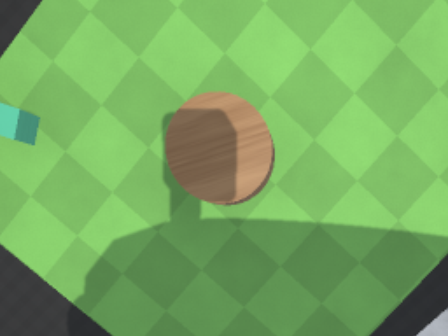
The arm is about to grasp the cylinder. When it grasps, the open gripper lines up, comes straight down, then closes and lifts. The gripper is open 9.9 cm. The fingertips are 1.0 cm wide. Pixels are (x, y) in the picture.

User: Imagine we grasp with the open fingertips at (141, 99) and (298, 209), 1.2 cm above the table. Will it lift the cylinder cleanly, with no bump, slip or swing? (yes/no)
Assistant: yes
